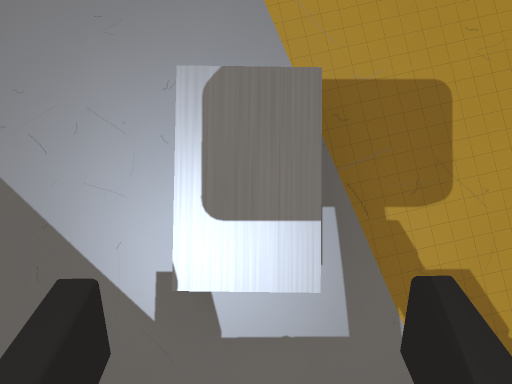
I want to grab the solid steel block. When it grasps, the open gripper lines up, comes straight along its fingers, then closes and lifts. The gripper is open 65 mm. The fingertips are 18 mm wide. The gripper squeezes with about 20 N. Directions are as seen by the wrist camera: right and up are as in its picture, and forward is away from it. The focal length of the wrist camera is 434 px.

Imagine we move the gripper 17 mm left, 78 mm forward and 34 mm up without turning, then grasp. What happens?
A finger hits the solid steel block on the way in.
